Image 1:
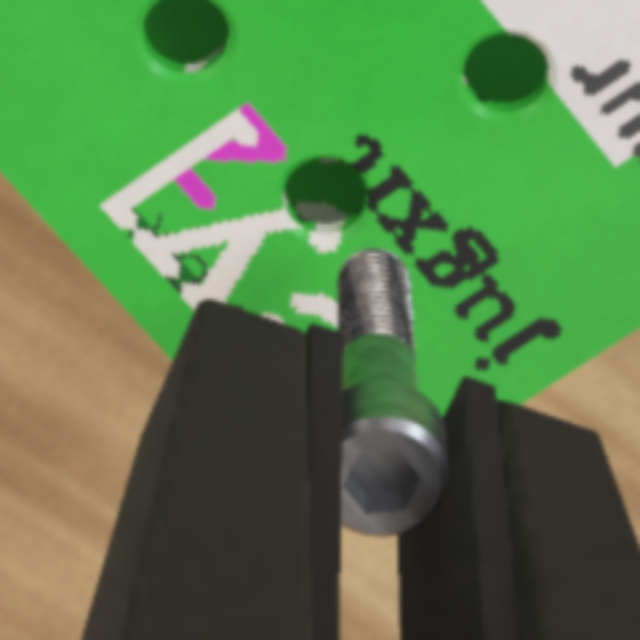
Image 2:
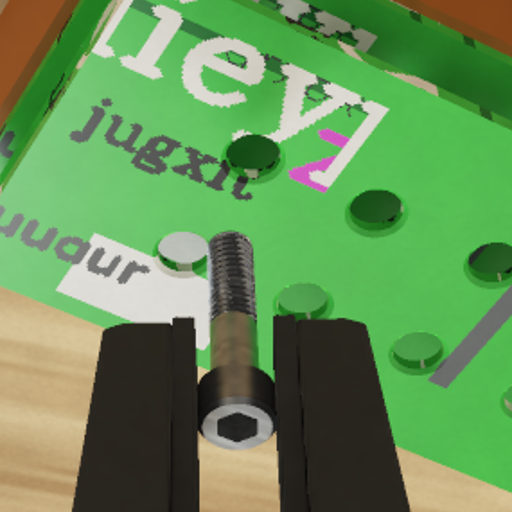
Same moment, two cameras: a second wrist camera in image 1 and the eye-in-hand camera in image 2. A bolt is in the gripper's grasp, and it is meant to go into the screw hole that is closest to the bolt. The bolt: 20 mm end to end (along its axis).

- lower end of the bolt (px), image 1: (373, 279)
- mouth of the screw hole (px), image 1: (325, 199)
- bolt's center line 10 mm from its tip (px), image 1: (377, 373)
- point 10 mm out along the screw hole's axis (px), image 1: (322, 288)
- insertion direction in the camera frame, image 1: [-0.01, -0.33, 0.94]
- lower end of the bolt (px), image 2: (230, 246)
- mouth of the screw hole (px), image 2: (253, 159)
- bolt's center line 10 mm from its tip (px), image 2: (233, 333)
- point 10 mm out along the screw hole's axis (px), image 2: (256, 232)
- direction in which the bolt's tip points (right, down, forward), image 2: [0.02, -0.60, 0.80]
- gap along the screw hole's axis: 10.0 mm
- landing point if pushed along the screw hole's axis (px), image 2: (227, 173)
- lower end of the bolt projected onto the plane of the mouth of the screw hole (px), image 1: (372, 191)
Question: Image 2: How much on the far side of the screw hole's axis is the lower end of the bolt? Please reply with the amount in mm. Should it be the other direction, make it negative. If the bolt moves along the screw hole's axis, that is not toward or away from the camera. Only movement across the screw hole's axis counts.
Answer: 1.5
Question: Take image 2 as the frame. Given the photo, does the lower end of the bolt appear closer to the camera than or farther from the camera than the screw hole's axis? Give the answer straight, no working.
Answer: farther
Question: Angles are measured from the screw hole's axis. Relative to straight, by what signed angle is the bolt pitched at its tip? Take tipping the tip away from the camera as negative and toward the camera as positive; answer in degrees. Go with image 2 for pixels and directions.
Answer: +3°
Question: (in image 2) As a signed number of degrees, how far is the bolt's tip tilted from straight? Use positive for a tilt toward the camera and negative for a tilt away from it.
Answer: +3°
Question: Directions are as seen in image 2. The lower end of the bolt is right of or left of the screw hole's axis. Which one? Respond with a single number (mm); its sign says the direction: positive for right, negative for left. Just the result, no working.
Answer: -2.3
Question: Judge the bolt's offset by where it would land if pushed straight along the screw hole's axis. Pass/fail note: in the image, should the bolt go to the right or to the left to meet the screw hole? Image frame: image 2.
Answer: To the right
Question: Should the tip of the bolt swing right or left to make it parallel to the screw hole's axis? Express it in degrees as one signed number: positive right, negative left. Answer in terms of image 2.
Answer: 0
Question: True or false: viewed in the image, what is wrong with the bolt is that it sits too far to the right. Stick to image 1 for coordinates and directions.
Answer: True
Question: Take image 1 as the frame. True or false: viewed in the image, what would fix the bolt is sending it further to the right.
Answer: False
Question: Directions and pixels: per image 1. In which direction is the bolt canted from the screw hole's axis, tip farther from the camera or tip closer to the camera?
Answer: farther
